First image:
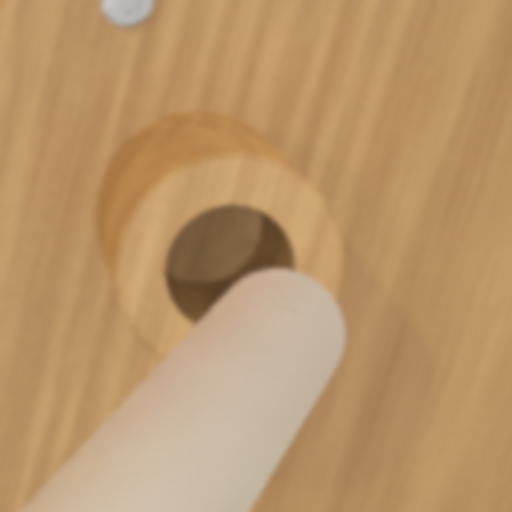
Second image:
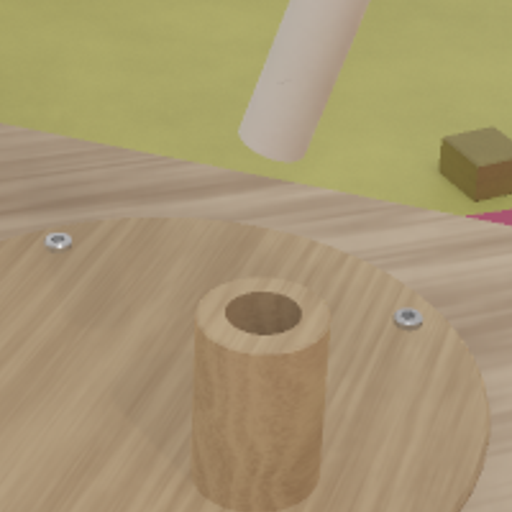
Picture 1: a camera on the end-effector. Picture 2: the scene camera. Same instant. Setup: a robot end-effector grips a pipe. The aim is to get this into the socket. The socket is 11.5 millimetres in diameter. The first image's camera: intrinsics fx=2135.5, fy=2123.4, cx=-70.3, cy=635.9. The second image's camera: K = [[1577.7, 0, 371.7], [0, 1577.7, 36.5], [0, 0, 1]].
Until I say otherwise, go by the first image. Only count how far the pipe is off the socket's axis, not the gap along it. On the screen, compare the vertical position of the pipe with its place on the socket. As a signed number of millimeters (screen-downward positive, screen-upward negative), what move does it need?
+1 mm
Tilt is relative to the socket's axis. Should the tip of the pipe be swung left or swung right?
It should be swung left.
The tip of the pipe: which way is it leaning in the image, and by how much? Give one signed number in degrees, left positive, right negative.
-17.1°
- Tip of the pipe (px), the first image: (277, 334)
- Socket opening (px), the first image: (230, 269)
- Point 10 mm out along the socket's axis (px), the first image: (244, 292)
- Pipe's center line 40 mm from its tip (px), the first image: (168, 478)
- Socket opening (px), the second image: (263, 312)
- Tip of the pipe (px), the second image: (272, 141)
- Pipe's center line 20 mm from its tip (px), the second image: (321, 20)
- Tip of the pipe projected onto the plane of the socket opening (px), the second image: (263, 315)
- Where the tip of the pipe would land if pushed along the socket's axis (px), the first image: (230, 260)
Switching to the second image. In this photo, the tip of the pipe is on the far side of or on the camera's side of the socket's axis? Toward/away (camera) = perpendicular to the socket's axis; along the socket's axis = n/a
Camera's side
